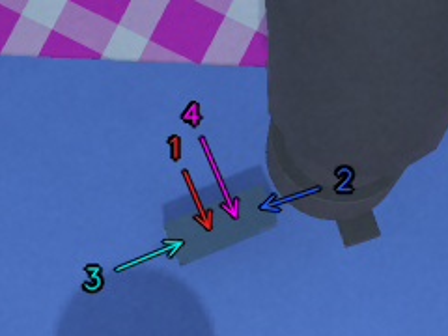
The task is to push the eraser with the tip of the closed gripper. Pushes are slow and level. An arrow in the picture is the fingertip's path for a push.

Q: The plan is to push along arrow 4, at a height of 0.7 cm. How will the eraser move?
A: It slides, and turns clockwise by about 25° (seen from above).
